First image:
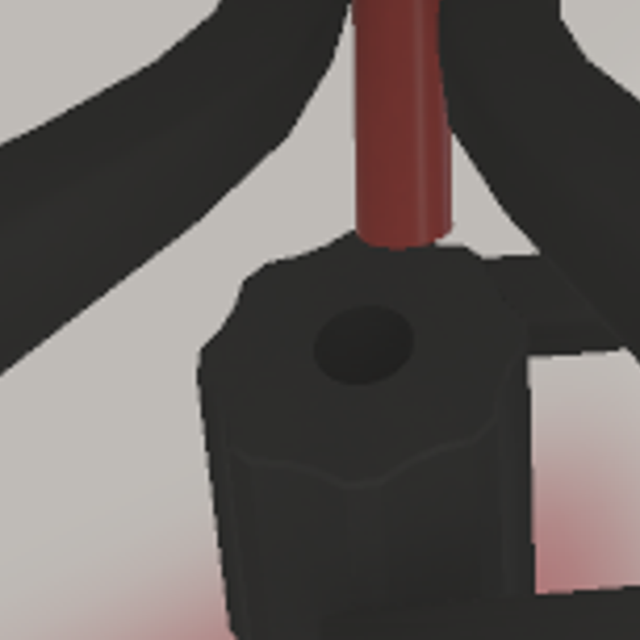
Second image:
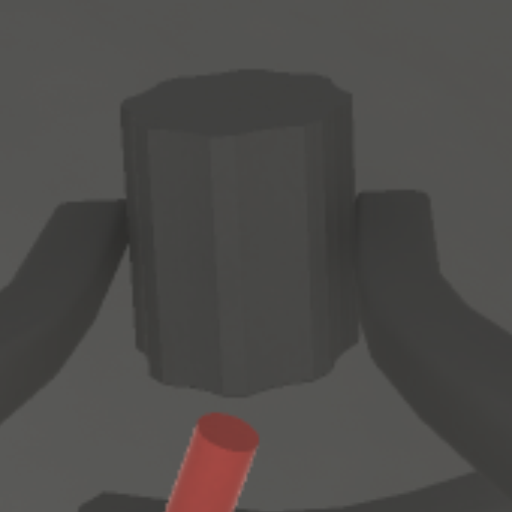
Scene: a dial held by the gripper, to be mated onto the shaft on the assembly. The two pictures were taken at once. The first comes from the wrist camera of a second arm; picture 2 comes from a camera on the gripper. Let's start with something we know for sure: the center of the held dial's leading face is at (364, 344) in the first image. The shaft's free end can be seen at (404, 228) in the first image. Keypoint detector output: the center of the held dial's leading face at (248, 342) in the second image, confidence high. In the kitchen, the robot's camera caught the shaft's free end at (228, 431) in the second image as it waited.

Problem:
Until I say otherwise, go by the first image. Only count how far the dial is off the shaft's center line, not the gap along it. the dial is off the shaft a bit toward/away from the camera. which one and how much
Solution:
away, 0.9 mm
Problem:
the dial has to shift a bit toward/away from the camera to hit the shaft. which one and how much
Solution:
toward, 0.9 mm
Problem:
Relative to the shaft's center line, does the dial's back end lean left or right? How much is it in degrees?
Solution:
Right, 2.2 degrees
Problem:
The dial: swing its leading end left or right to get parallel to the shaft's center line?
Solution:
Right
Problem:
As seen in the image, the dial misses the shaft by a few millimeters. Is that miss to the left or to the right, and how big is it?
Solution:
To the left, 2.5 mm
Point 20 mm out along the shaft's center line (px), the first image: (410, 549)
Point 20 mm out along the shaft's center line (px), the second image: (302, 230)
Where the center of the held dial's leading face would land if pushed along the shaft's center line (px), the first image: (362, 224)
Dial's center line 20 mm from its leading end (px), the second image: (238, 130)
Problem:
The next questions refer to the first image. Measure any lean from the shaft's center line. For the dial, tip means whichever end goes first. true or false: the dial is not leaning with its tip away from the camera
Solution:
true
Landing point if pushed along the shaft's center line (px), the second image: (222, 414)
